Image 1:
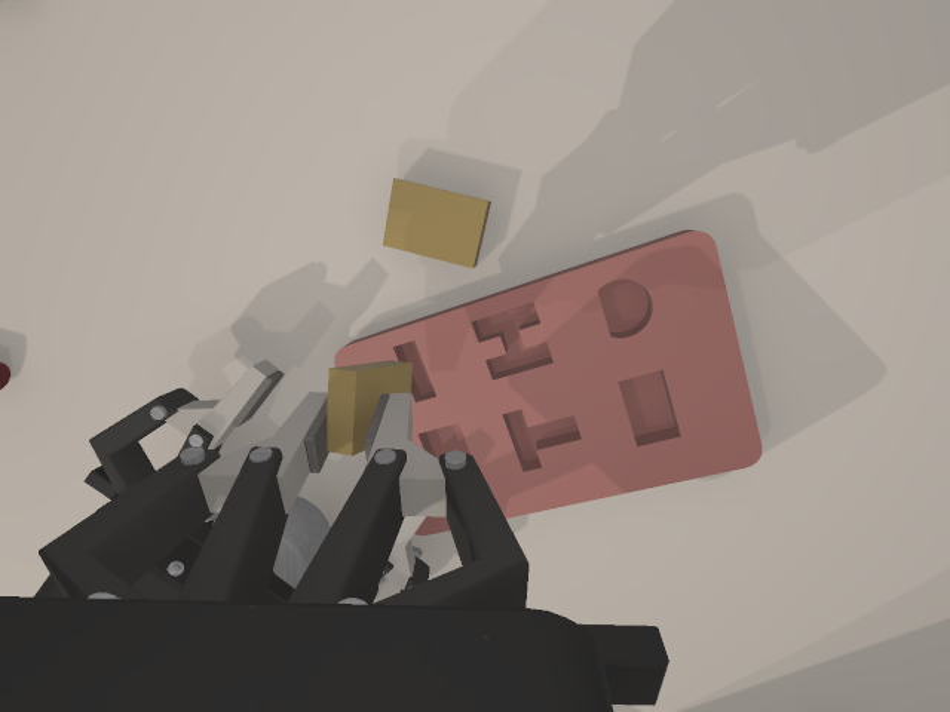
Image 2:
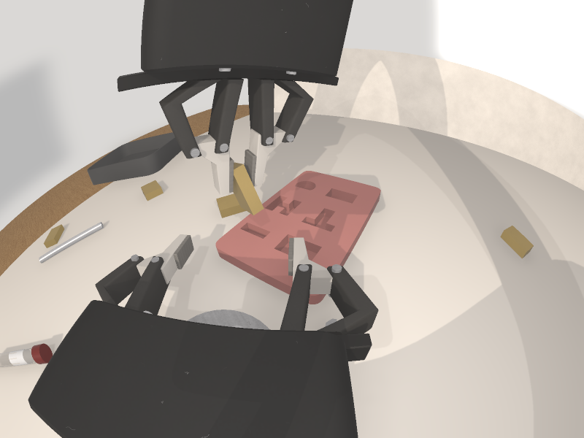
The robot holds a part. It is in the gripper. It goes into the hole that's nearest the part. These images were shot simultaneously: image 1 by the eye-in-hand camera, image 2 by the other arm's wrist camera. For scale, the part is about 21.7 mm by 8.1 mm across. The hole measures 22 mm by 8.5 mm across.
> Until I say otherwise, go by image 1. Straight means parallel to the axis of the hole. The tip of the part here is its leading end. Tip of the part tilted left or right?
Right
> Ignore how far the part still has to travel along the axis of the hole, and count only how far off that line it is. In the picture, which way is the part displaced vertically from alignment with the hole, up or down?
Down
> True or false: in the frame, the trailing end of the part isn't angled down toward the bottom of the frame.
True
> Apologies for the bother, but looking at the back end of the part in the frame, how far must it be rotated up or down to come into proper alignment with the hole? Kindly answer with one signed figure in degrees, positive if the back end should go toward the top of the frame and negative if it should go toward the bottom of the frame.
-13°
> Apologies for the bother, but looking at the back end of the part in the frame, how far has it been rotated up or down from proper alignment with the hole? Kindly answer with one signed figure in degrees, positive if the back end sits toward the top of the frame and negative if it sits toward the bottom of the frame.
+13°
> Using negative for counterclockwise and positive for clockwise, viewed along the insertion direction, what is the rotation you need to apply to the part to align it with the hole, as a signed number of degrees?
-21°
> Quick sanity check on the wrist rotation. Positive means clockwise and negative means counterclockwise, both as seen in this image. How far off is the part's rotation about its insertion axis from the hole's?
21°
